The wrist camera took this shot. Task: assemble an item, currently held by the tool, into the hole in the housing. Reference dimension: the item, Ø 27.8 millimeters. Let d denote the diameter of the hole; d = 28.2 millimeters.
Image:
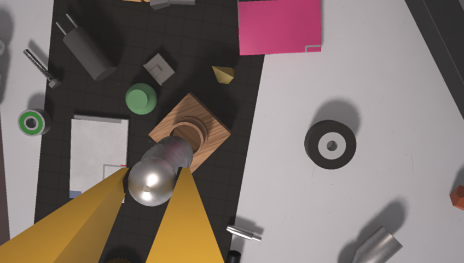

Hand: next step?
It's lined up and straight, so push it straight in.
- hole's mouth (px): [184, 140]
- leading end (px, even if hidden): [173, 155]
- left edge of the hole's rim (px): [168, 140]
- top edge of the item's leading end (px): [173, 136]
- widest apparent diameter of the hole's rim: 32 px
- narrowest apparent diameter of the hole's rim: 31 px
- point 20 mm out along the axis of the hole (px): [181, 145]
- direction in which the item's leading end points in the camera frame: [0.00, -0.15, 0.99]
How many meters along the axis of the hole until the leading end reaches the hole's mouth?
Unclear when looking along the axis: roughly 0.0540 to 0.0860 m. A look from the side would settle it.
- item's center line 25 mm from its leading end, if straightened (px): [166, 163]
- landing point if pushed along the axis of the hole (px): [184, 140]
